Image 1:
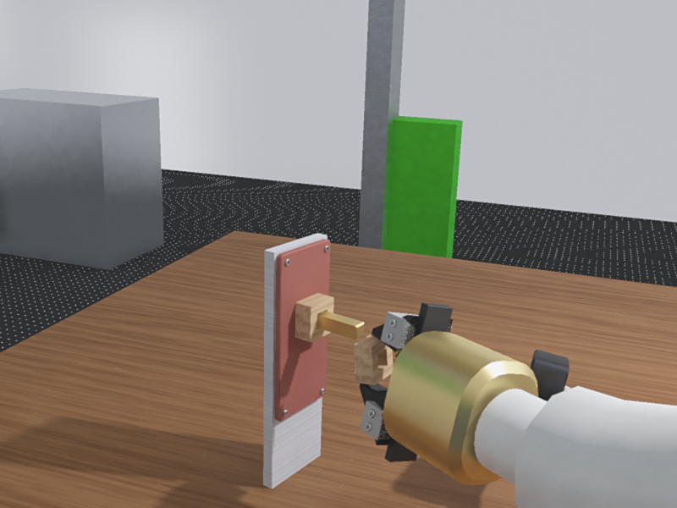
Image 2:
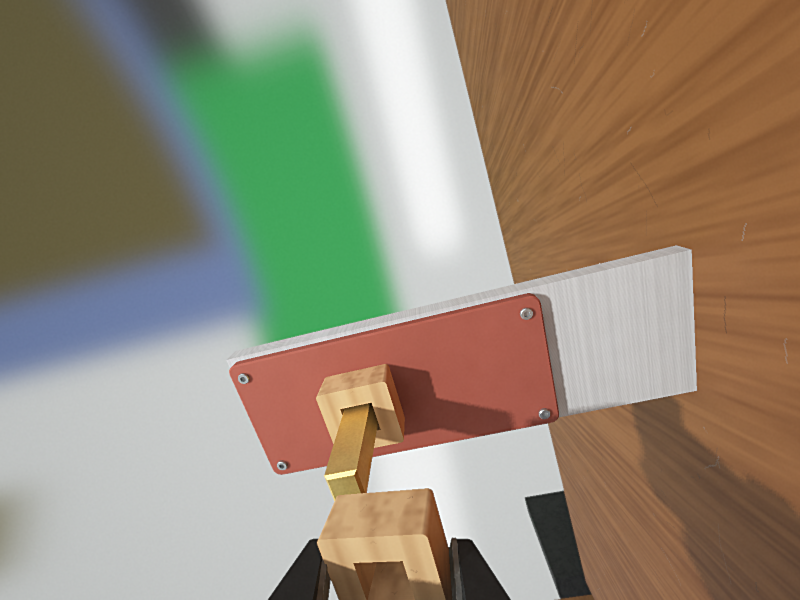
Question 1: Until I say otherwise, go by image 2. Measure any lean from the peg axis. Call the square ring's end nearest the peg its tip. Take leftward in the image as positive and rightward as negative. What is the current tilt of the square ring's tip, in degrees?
-8°
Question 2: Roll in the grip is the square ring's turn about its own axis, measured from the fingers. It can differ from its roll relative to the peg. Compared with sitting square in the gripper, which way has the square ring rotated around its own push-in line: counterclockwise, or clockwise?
It has rotated counterclockwise, by 15 degrees.
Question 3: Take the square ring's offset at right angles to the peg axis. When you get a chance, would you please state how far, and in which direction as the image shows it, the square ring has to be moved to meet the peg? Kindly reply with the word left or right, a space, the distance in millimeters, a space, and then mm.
left 14 mm
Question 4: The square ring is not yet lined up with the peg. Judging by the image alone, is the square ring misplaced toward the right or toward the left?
Toward the right
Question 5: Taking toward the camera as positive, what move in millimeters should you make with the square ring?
2 mm
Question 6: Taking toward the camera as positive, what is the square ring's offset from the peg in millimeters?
-2 mm
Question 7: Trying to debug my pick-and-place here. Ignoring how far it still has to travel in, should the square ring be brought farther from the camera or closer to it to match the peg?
Closer
